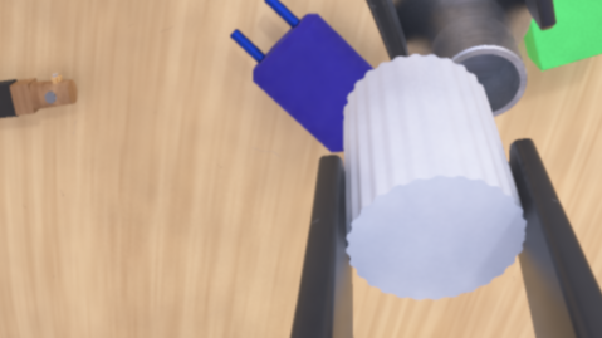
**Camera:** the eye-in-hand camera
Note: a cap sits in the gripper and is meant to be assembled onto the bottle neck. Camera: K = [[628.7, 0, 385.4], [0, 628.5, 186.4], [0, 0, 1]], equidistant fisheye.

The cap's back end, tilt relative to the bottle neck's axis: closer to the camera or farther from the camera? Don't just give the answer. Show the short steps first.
If it were straight, the cap would be seen about 40° from end-on
It's seen about 36° from end-on
Its back end leans 40 - 36 = 4° closer to the camera, so its leading end points farther from the camera
So: Closer
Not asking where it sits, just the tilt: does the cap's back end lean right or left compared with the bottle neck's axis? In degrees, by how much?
Right, 1°
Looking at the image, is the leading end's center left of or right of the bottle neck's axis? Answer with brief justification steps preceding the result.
Leading end at (416, 117), bottle neck at (483, 85)
Gap along the axis ≈ 7.9 mm
Pushed straight on, it lands at (411, 85)
Its miss has a component of 69.7 px left
Scale that way ≈ 6.29 px/mm
Offset = 69.7 / 6.29 = 11.1 mm
So: Left
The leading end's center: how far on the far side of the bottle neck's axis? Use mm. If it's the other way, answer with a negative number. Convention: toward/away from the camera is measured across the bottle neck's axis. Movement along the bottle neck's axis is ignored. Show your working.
Leading end at (416, 117), bottle neck at (483, 85)
Gap along the axis ≈ 7.9 mm
Pushed straight on, it lands at (411, 85)
Its miss has a component of 15.1 px closer to the camera
Scale that way ≈ 4.99 px/mm
Offset = 15.1 / 4.99 = 3.0 mm
So: -3.0
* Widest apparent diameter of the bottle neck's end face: 92 px
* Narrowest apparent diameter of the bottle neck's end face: 72 px
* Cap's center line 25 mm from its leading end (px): (437, 241)
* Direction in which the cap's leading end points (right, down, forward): [-0.06, -0.67, 0.74]
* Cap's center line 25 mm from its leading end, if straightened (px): (435, 249)
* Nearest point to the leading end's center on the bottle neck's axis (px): (492, 116)
